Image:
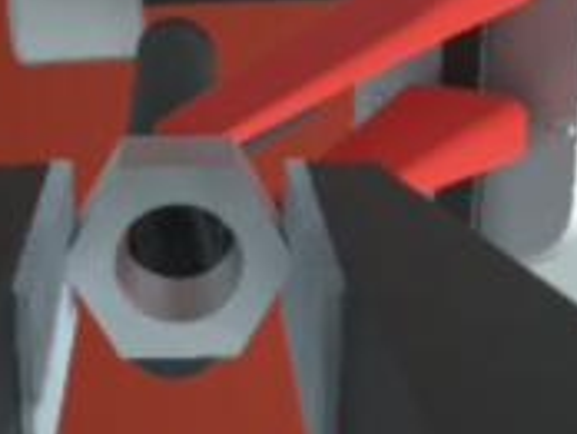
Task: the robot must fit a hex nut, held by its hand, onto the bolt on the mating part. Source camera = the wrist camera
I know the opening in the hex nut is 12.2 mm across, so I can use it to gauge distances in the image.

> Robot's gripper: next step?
Shift the hex nut 12.3 mm farther from the camera. Then push it straight on.
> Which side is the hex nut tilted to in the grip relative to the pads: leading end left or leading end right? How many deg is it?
0°
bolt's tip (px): [174, 331]
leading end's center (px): [178, 224]
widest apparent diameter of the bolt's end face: 109 px
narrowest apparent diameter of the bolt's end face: 99 px
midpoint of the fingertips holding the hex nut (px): [178, 239]
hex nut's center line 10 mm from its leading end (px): [178, 263]
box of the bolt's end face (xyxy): [120, 281, 228, 380]
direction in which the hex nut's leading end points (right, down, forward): [-0.02, -0.24, 0.97]
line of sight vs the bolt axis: 27°
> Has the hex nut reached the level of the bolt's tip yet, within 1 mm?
yes
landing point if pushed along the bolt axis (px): [178, 222]
